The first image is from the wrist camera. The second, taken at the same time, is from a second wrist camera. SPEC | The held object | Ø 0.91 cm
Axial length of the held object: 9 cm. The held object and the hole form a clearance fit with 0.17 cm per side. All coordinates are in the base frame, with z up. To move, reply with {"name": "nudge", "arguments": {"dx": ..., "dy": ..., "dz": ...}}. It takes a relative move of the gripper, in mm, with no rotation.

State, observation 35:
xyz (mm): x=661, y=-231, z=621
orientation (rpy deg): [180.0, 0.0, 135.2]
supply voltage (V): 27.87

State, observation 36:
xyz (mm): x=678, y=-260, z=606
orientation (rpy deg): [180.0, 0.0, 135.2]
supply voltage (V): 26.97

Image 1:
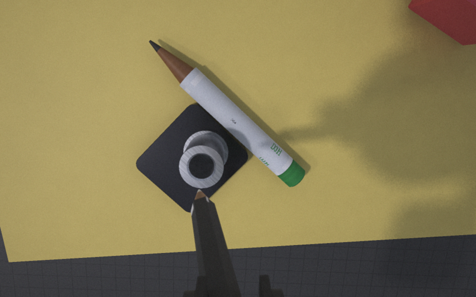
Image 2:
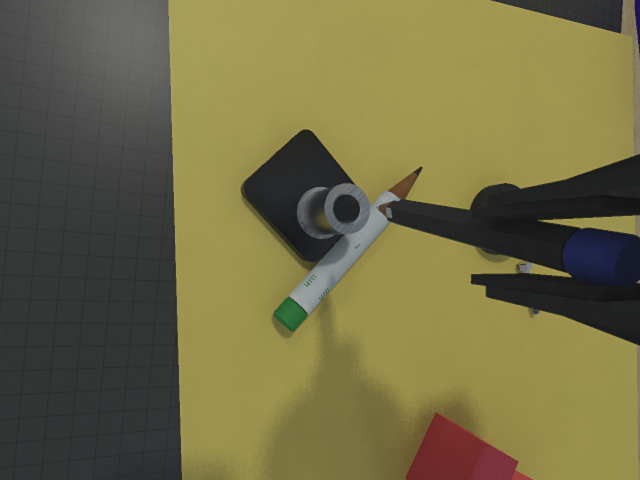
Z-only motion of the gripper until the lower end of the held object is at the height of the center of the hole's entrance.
{"name": "nudge", "arguments": {"dx": 0, "dy": 0, "dz": -28}}
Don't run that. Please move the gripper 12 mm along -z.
{"name": "nudge", "arguments": {"dx": 0, "dy": 0, "dz": -12}}
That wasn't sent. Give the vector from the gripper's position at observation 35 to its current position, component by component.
x=17, y=-29, z=-15
